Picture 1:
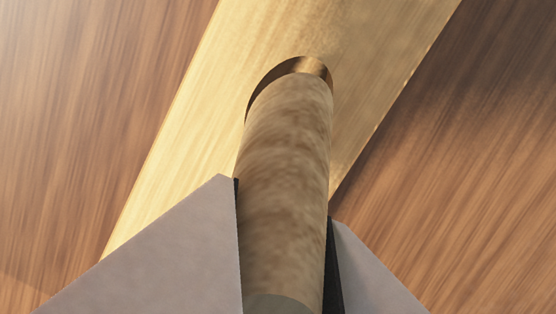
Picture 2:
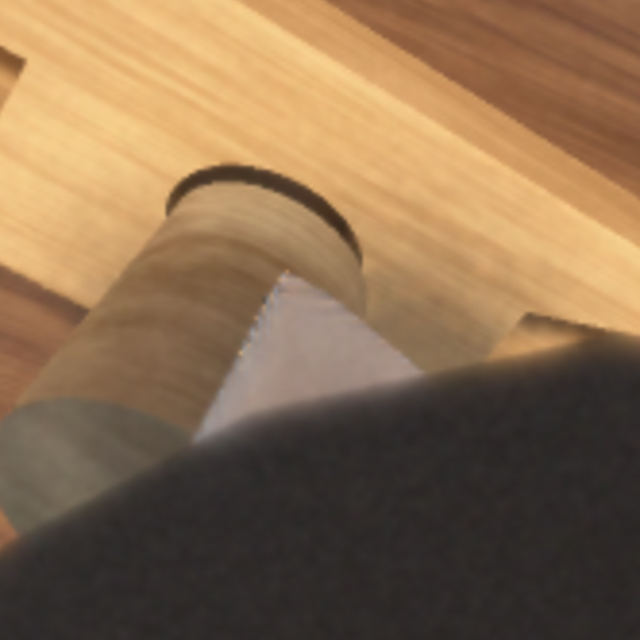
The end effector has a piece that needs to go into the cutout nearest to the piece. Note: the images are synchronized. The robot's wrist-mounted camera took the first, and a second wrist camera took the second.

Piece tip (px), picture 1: [287, 120]
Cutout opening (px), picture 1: [288, 109]
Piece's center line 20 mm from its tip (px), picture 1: [276, 191]
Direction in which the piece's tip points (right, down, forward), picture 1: [0.11, -0.64, 0.76]
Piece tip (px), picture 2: [268, 264]
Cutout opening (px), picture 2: [265, 241]
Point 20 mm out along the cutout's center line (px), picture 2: [270, 335]
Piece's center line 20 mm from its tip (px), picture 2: [232, 342]
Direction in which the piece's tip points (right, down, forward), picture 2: [0.19, -0.36, 0.91]
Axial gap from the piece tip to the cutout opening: 5.8 mm
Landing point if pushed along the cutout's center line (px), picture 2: [267, 240]
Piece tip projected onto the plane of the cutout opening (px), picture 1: [287, 108]
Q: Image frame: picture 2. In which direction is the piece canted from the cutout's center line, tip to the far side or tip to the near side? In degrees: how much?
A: Far side, 7.6 degrees
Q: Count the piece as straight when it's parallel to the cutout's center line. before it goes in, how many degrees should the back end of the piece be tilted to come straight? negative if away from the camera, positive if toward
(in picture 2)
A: -7.6°
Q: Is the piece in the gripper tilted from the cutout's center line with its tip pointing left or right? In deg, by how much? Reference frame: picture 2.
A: Right, 10.2 degrees
